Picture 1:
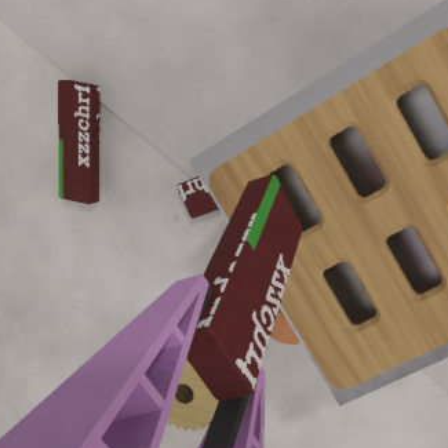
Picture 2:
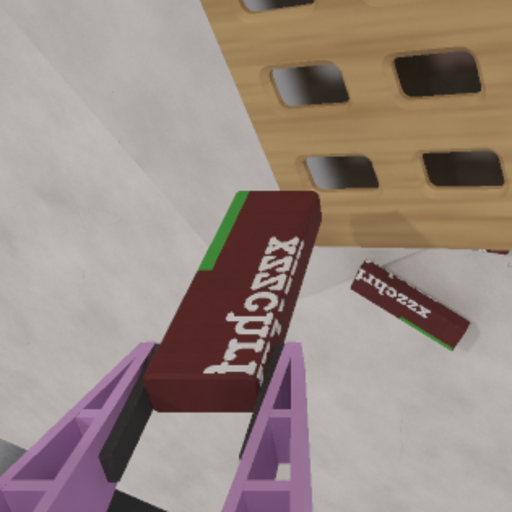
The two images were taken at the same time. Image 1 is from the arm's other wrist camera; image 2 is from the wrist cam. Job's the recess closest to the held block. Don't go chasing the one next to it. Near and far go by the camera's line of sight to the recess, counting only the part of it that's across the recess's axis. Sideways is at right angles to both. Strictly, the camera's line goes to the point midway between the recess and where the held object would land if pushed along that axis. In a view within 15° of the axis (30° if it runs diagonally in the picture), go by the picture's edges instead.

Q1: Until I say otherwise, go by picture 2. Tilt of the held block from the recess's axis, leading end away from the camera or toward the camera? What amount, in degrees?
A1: 18 degrees away
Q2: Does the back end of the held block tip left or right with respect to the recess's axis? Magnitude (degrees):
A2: 12 degrees right
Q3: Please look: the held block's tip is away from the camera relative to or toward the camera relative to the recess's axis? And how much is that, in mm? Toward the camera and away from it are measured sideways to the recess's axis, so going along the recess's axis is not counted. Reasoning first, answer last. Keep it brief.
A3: Picture 2: leading end at (279, 206), recess at (337, 177)
Picture 1: leading end at (275, 206), recess at (290, 200)
Let g be the gap along the axis, d the offset away from picture 2's camera, and s the offset to the right in picture 2
s ≈ -5.4 mm
In picture 2 it looks 14.2 mm out along the axis: 0.7 g + 0.71 d + 0.01 s = 14.2
In picture 1 it looks -0.4 mm across the axis (down is positive): -0.79 d + 0.61 s = -0.4
Solving: g = 24.1 mm, d = -3.7 mm
Final answer: 3.7 mm toward
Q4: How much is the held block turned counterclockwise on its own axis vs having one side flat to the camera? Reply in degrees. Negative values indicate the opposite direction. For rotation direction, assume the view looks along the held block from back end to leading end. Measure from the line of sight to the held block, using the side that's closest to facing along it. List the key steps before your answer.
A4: Across its leading end, its midline runs from (241, 206) to (318, 206)
Square to the camera, that would run from (242, 191) to (316, 220)
So it's rolled about 26° counterclockwise
Final answer: 26
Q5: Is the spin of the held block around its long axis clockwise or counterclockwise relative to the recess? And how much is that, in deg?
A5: 13 degrees clockwise
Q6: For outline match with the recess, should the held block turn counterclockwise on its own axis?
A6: Yes
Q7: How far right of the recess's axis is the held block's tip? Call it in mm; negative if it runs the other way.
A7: -5.4
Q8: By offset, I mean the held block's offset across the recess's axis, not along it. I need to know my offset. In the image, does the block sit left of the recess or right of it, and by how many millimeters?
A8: Left of it, 5.4 mm
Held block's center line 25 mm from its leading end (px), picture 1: (256, 257)
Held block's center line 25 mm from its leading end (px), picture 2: (255, 266)
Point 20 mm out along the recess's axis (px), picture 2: (298, 219)
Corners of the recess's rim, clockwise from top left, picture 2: (297, 160), (366, 158), (378, 194), (311, 195)
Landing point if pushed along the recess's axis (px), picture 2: (329, 155)
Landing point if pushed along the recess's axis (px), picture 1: (307, 190)
